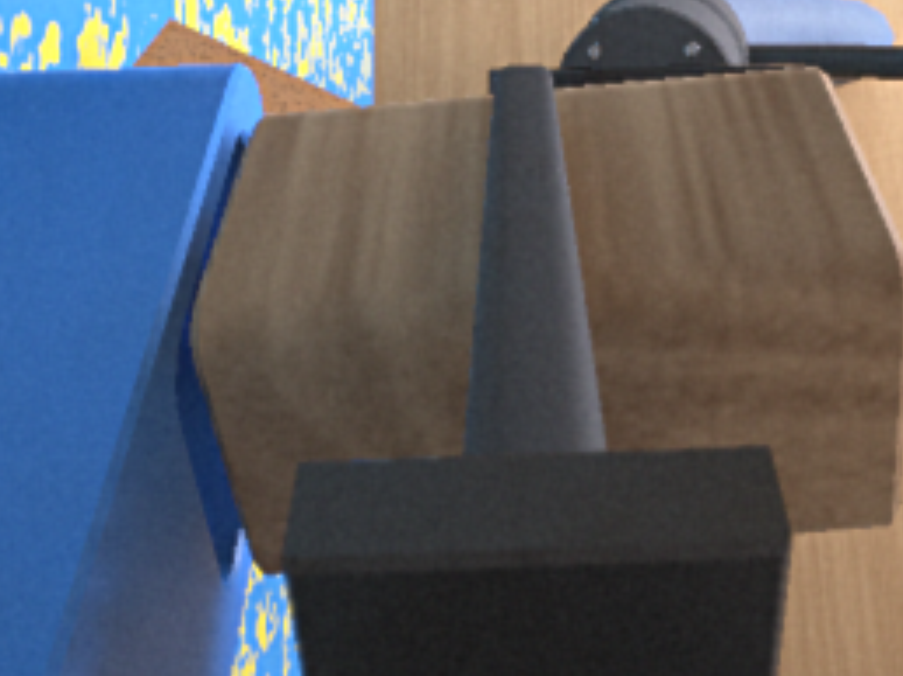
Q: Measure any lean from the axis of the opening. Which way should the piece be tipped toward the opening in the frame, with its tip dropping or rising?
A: rising
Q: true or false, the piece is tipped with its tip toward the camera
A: false
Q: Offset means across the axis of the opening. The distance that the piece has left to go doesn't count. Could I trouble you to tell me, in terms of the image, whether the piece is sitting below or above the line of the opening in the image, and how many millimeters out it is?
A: Above, 2 mm
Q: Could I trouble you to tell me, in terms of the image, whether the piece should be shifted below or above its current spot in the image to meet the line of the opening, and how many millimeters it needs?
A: Below, 2 mm
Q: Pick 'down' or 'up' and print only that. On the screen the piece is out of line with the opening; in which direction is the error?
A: up
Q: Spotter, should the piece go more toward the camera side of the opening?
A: No
